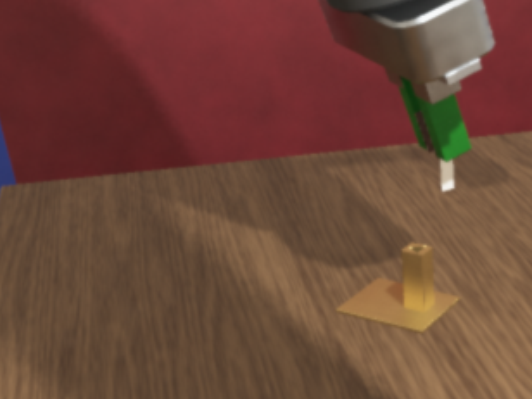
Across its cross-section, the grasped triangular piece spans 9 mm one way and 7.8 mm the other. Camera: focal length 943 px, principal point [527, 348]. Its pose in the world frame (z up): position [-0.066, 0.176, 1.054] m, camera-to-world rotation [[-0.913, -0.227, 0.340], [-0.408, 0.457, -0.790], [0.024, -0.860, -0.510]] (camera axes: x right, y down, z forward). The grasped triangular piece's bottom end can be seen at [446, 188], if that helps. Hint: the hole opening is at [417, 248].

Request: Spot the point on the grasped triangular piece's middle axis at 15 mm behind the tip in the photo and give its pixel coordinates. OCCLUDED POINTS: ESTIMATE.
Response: [445, 168]

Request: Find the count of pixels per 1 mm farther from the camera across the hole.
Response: 0.6

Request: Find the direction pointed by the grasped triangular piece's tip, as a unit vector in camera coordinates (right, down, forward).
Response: [-0.02, 0.78, 0.63]

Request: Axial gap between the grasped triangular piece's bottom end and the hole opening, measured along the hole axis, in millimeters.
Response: 29.3 mm

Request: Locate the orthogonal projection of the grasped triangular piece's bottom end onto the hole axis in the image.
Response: [415, 206]

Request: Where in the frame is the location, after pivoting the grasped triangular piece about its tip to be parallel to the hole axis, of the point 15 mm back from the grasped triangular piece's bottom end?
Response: [445, 166]

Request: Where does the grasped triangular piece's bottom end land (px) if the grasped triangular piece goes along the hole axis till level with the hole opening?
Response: [446, 229]

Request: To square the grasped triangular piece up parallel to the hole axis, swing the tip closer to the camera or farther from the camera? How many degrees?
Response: Unclear from this view: somewhere between 13° closer and 20° farther. A closer look or another angle would help.

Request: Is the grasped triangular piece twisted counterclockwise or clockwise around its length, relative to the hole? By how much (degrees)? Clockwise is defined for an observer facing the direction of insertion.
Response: Hard to tell from this view: probably between 52° clockwise and 8° counterclockwise. I'd look again from closer, or from another side.

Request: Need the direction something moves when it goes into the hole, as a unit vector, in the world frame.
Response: [0.00, 0.00, -1.00]

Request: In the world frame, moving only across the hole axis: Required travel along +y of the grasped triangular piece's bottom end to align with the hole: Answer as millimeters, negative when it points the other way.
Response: 37.2

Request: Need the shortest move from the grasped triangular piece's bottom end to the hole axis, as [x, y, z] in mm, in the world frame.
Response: [2.1, 37.2, 0.0]

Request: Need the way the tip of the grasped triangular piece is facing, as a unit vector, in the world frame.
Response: [0.05, -0.14, -0.99]

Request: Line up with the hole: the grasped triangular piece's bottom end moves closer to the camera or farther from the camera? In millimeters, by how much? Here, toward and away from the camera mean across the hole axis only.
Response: Can't tell exactly from this view: probably between 37.0 mm closer and 25.0 mm closer. A closer look or another angle would help.
